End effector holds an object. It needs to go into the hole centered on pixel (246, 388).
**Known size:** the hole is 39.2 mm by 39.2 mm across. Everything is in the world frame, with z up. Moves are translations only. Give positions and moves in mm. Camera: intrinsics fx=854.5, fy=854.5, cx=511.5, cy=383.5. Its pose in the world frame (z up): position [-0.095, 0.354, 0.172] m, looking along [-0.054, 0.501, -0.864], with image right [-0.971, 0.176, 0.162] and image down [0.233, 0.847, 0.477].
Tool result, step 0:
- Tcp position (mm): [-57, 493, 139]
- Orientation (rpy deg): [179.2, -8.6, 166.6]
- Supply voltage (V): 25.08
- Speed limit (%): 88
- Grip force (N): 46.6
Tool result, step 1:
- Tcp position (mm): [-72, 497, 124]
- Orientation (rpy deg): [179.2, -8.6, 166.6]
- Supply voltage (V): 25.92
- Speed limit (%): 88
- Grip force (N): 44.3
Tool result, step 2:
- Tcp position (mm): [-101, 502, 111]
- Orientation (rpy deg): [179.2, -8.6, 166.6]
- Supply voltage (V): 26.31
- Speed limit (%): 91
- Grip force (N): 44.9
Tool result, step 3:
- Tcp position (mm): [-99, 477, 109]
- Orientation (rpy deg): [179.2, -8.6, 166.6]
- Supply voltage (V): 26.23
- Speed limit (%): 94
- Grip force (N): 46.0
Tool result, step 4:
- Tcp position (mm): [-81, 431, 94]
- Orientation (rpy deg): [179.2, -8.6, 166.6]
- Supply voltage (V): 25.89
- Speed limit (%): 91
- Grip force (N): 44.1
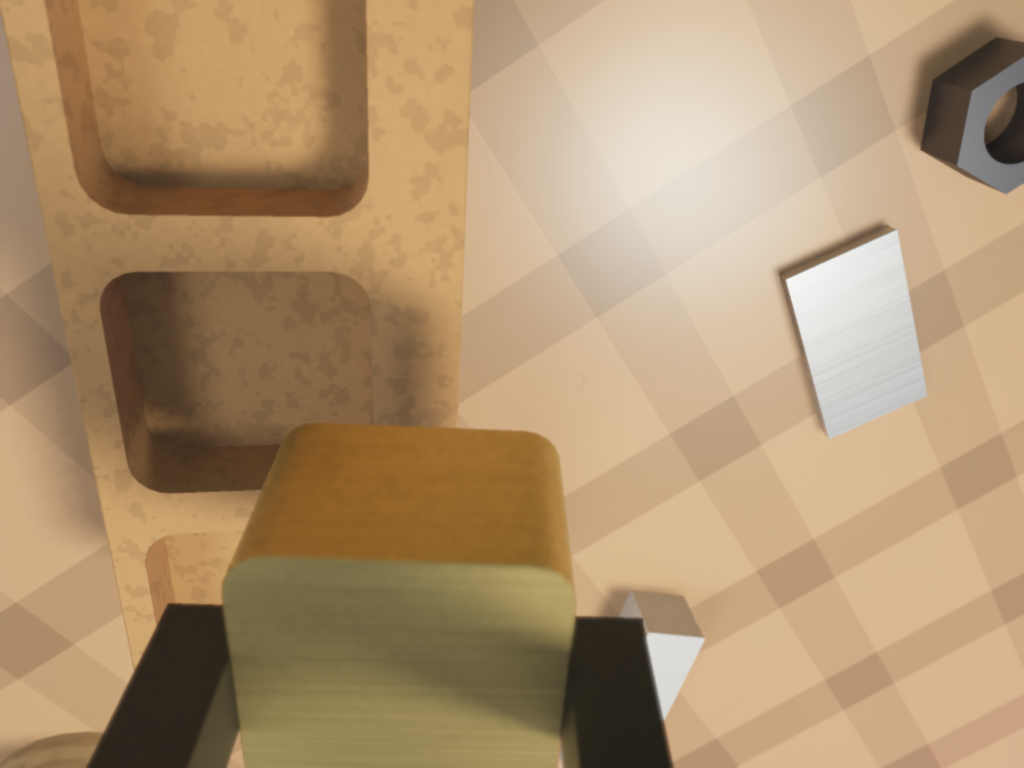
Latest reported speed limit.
91%

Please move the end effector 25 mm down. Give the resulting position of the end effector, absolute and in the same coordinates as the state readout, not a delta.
[-81, 431, 69]
